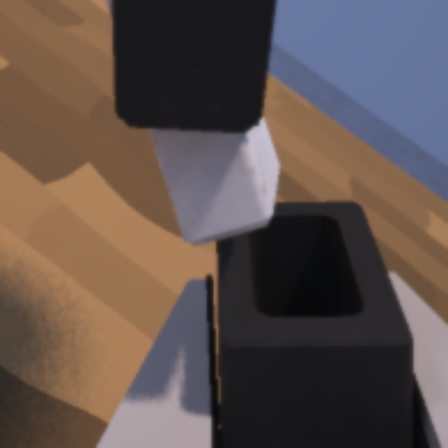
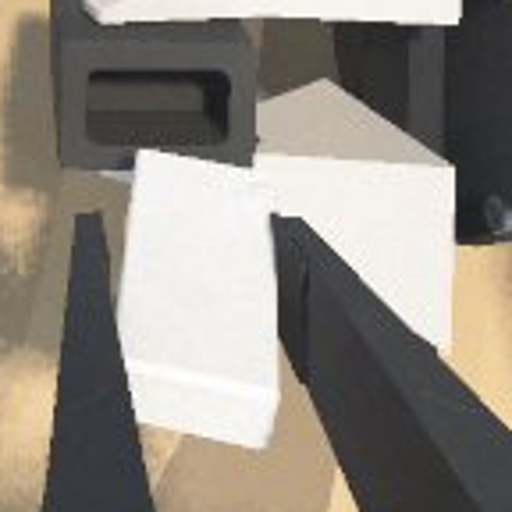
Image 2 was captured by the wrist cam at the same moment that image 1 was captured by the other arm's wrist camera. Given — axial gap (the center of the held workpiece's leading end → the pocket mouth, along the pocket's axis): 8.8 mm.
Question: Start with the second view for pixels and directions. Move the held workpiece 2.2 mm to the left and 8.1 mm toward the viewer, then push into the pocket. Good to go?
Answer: No. Tilt the held workpiece's rear end 16 deg to the right and 13 deg toward the viewer, pivoting on its leading end. Twist it 6 deg anticlockwise, as seen from its rear end. Then make that move, and guide it straight in.
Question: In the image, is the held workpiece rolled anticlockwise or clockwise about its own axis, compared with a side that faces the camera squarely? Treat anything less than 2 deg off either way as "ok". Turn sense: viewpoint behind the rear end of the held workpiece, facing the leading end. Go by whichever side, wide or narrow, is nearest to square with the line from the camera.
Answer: Clockwise
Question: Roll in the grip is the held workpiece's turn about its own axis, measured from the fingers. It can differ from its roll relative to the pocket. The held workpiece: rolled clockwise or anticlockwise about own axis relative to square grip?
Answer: Clockwise
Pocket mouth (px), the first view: [300, 260]
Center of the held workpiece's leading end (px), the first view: [238, 207]
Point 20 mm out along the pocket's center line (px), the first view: [298, 87]
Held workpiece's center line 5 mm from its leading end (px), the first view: [223, 160]
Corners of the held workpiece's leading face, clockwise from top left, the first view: [215, 192], [275, 174], [267, 225], [195, 246]
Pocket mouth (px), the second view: [157, 107]
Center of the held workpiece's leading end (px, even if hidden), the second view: [200, 182]
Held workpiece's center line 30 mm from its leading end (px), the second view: [190, 374]
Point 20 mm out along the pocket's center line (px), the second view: [177, 168]
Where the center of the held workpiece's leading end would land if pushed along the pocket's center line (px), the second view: [190, 155]
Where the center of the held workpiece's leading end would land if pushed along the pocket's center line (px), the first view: [240, 286]
